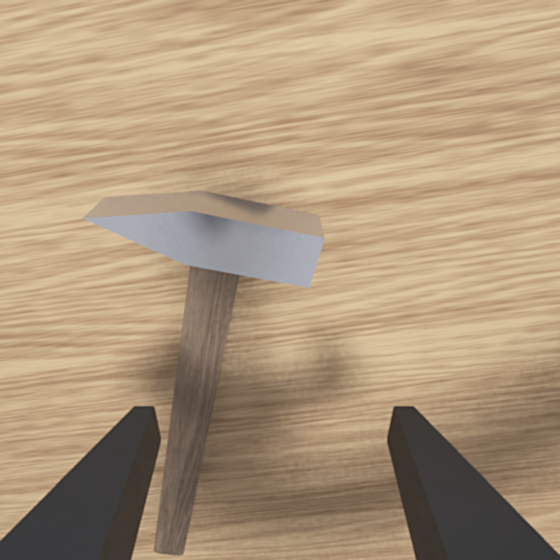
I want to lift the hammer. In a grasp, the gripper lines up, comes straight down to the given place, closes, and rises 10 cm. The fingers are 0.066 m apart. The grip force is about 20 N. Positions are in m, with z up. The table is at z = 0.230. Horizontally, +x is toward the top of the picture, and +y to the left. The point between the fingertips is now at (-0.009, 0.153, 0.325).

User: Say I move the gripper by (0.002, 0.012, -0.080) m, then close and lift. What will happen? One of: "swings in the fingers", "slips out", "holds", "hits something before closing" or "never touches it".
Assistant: holds

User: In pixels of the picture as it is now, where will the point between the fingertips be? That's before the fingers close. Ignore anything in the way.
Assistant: (248, 275)

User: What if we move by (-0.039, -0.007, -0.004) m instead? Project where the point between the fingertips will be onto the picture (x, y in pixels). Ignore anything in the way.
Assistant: (295, 491)

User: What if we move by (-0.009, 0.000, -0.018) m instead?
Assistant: (274, 395)
